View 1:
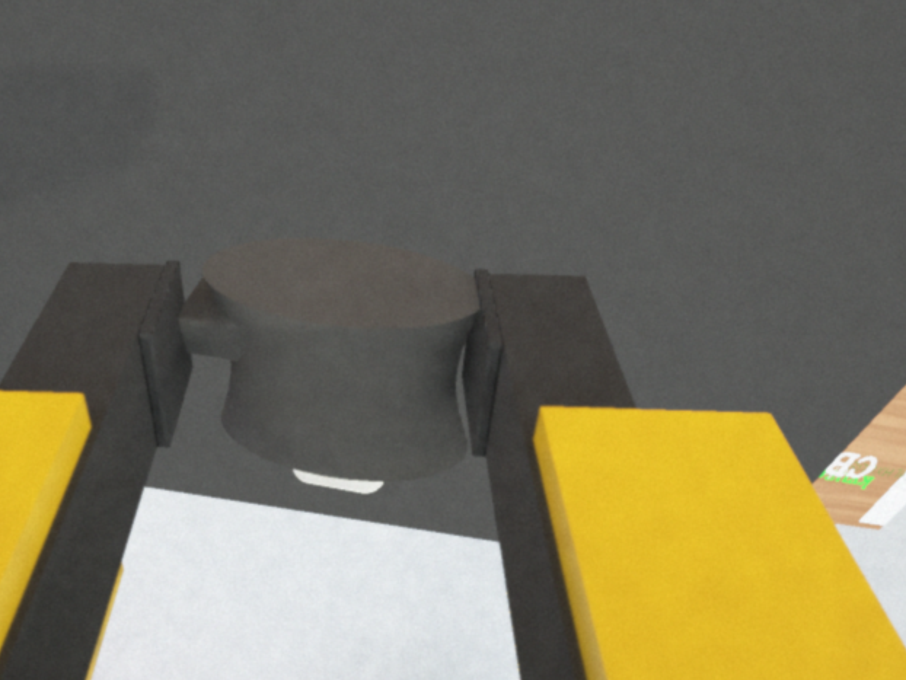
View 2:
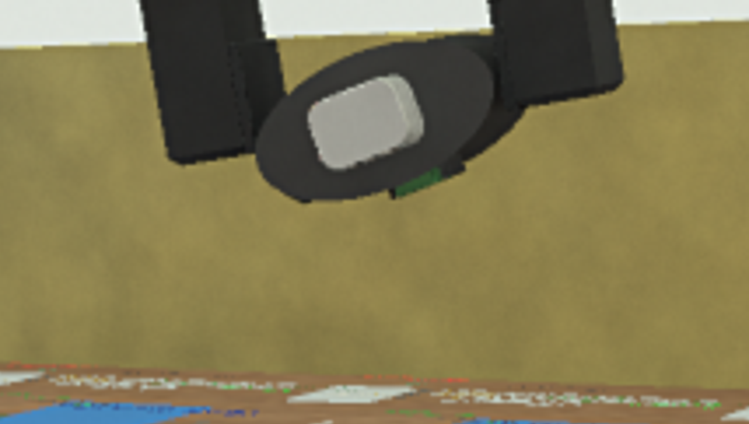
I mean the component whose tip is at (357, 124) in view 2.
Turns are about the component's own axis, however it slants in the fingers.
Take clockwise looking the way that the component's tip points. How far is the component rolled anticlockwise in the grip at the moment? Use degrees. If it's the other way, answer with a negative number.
-12
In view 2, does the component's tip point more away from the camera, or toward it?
Toward
